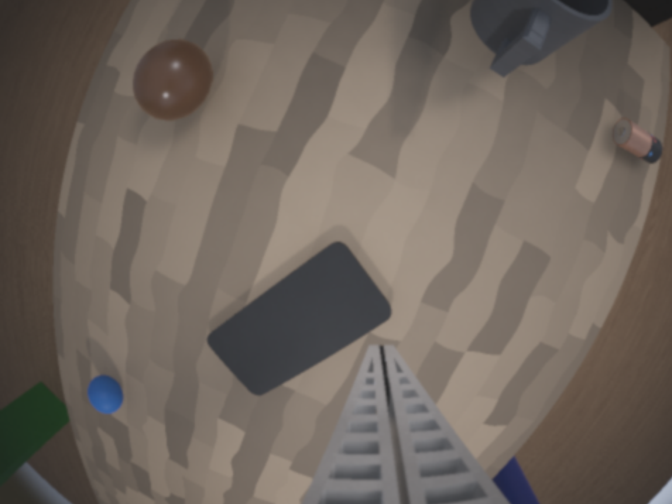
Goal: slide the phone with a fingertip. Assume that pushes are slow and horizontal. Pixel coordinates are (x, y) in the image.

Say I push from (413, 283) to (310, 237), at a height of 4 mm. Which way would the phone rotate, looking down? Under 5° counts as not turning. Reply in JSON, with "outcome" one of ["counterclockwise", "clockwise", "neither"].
{"outcome": "counterclockwise"}
